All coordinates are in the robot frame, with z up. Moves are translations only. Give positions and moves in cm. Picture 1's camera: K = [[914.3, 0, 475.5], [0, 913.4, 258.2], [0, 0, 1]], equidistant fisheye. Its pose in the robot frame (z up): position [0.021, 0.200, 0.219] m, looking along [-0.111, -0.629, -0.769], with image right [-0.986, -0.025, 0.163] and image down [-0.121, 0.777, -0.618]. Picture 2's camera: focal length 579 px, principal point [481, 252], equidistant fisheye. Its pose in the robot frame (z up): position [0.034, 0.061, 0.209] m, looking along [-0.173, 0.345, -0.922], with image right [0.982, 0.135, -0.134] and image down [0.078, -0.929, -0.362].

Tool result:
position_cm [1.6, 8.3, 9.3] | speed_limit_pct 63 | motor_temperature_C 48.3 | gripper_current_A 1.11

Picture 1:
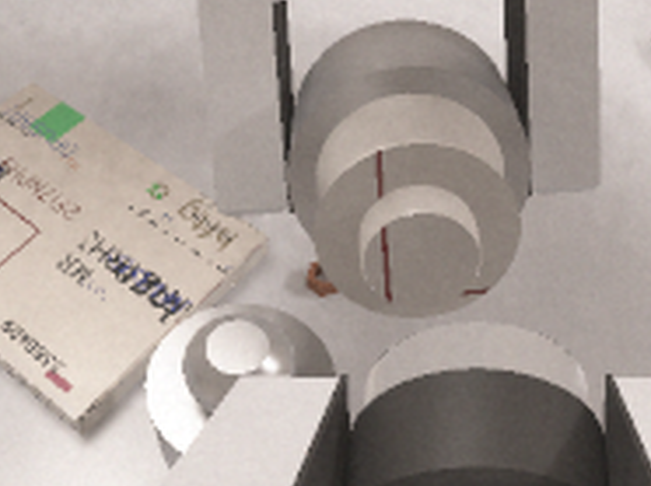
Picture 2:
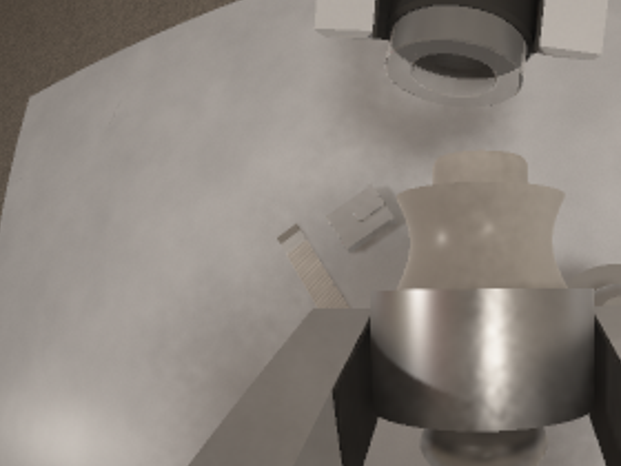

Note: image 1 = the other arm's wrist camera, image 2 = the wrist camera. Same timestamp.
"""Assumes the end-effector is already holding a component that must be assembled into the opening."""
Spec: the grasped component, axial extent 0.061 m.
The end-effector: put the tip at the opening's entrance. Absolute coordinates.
[0.7, 10.4, 9.2]
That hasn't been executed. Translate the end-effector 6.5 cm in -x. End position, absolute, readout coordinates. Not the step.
[-4.9, 8.3, 9.3]
